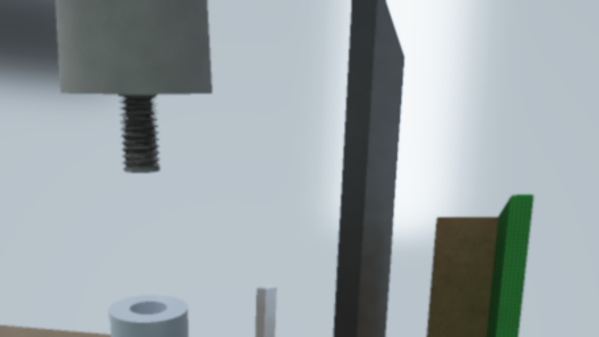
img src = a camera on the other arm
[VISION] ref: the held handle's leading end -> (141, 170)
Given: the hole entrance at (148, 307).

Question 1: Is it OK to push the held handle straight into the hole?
Yes. It's lined up and straight, so push it straight in.
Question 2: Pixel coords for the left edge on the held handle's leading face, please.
(123, 170)
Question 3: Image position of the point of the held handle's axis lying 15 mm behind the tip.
(136, 62)
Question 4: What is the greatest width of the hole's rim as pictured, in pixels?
38
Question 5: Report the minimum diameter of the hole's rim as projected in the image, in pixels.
13
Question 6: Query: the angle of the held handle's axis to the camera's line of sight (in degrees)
83
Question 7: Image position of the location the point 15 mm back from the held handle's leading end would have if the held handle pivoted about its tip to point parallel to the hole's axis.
(135, 62)
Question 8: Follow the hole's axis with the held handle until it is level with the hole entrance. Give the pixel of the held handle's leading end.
(150, 307)
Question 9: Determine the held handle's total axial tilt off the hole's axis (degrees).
0
